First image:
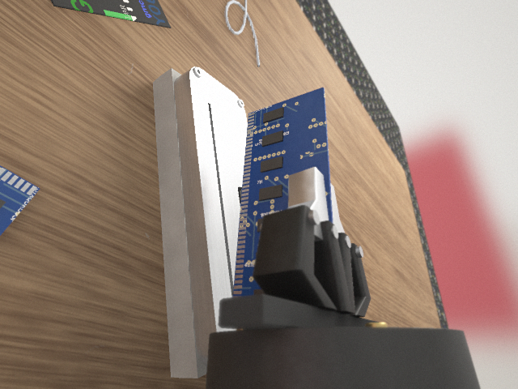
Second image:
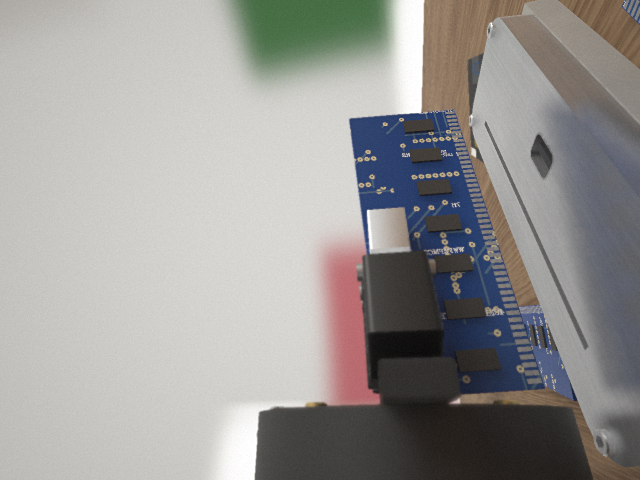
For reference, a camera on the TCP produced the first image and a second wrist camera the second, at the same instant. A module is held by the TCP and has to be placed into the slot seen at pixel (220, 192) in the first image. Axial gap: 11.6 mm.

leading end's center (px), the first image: x=241, y=200
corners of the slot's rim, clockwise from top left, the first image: x=208, y=105, x=210, y=107, x=234, y=297, x=232, y=298
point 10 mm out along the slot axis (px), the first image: x=237, y=186
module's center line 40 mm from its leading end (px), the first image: x=328, y=183
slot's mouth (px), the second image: x=521, y=204
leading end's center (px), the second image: x=490, y=222
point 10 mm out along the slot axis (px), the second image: x=489, y=205
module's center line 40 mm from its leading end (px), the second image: x=365, y=232
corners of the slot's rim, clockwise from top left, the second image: x=486, y=122, x=584, y=338, x=581, y=342, x=485, y=127
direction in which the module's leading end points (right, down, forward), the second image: [1.00, -0.08, -0.02]
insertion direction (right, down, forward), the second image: [0.99, -0.04, -0.13]
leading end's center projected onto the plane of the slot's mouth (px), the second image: x=528, y=220
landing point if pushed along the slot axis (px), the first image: x=221, y=207
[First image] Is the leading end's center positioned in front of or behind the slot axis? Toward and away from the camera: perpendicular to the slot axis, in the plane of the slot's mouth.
in front
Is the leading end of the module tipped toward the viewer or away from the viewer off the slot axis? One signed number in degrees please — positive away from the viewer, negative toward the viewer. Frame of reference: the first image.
-1
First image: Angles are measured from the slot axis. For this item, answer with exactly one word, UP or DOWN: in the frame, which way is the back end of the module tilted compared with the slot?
DOWN
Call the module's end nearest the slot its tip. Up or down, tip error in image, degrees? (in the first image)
Up 7°
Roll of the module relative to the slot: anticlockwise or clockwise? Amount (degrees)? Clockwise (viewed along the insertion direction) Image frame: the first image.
clockwise, 14 degrees
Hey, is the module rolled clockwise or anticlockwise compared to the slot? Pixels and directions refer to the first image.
clockwise
